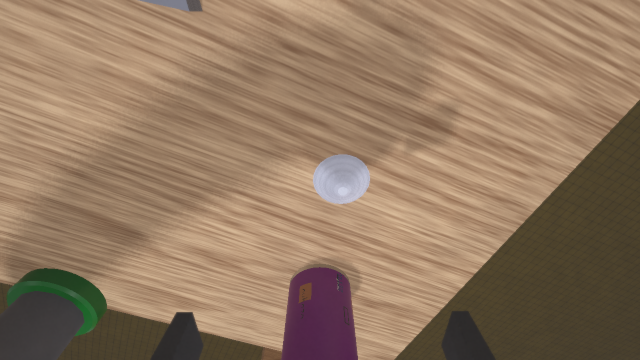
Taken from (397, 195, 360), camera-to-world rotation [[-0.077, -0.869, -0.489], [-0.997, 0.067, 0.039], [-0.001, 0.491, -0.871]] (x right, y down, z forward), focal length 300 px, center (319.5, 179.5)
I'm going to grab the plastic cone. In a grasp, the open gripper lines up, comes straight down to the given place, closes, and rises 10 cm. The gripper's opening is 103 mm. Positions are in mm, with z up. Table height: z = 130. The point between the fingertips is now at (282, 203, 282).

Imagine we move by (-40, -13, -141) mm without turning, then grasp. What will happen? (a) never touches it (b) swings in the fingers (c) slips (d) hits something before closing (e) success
a

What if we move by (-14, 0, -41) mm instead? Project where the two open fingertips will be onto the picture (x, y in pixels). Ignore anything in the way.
(231, 277) and (415, 276)

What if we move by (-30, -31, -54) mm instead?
(291, 276) and (458, 275)
